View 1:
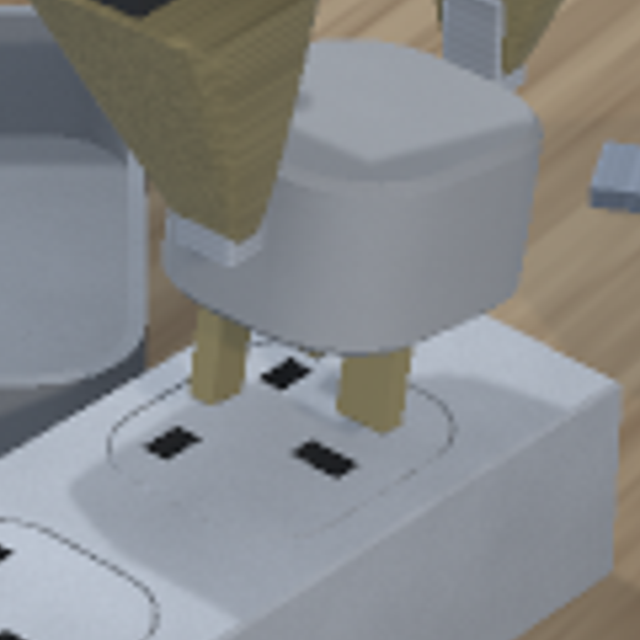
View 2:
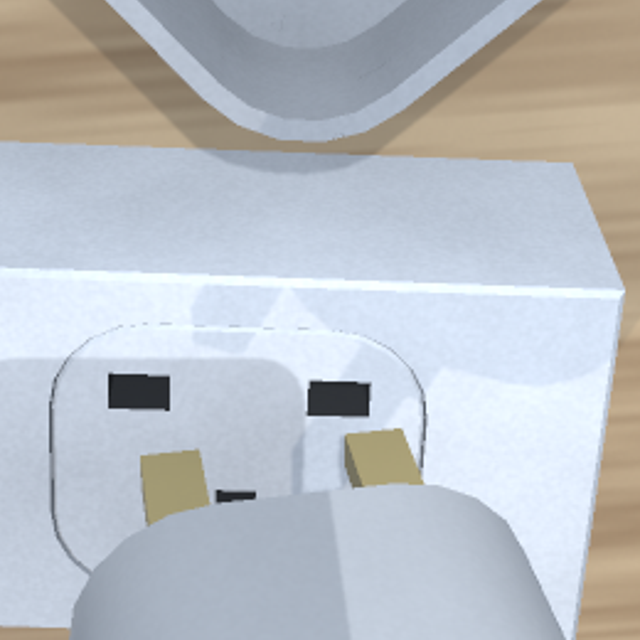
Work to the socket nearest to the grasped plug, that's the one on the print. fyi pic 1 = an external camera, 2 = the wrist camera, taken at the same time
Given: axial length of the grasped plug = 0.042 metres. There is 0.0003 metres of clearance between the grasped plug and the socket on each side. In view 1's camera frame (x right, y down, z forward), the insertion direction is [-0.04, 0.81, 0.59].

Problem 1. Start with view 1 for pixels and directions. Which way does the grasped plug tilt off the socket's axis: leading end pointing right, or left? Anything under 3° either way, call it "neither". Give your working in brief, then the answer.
Leading end at (323, 400)
30 mm back along its center line: (352, 194)
If it were straight, that would be at (326, 206)
The difference has a component of 26.2 px right
At about 7.81 px/mm, that's 26.2 / 7.81 = 3.4 mm
Its tail end leans asin(3.4 / 30) = 7° that way, so its leading end points left
Final answer: left
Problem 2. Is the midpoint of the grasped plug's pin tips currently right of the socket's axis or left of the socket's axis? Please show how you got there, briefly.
Leading end at (323, 400), socket at (282, 436)
Gap along the axis ≈ 5.4 mm
Pushed straight in, it lands at (323, 433)
Its miss has a component of 41.3 px right
Scale that way ≈ 7.6 px/mm
Offset = 41.3 / 7.6 = 5.4 mm
Final answer: right
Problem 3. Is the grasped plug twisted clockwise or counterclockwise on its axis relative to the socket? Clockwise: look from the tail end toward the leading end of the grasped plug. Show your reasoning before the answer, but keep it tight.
Across its leading end, its midline runs from (257, 367) to (391, 433)
Matched to the socket, that would run from (259, 366) to (389, 434)
So it's rolled about 2° counterclockwise
Final answer: counterclockwise
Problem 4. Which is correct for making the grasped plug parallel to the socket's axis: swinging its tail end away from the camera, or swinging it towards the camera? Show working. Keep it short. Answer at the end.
Leading end at (323, 400)
30 mm back along its center line: (352, 194)
If it were straight, that would be at (326, 206)
The difference has a component of 16.0 px away from the camera
At about 4.18 px/mm, that's 16.0 / 4.18 = 3.8 mm
Its tail end leans asin(3.8 / 30) = 7° that way, so its leading end points towards the camera
Final answer: towards
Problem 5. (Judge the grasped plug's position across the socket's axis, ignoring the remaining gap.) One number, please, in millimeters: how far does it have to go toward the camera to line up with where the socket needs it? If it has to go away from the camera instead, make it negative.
+0.8 mm
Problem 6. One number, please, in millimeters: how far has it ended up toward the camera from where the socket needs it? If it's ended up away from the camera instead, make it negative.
-0.8 mm
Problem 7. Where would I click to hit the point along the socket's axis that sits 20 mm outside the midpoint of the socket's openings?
(283, 310)
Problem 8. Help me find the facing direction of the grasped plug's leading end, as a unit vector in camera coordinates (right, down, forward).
[-0.15, 0.87, 0.47]
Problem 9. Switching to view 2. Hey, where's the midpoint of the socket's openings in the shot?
(236, 467)
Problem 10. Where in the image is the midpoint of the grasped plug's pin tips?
(272, 526)
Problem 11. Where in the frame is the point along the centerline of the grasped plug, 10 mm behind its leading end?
(287, 589)
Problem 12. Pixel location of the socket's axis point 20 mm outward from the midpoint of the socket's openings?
(230, 592)
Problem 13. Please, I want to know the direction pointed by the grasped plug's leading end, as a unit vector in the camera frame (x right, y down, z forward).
[-0.17, -0.36, 0.92]
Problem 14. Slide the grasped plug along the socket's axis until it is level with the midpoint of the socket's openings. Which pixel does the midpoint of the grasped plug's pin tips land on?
(272, 494)
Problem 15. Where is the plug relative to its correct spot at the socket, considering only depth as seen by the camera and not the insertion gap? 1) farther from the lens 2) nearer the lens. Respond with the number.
1
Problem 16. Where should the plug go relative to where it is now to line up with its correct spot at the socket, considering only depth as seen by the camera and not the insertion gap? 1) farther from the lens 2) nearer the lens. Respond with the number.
2
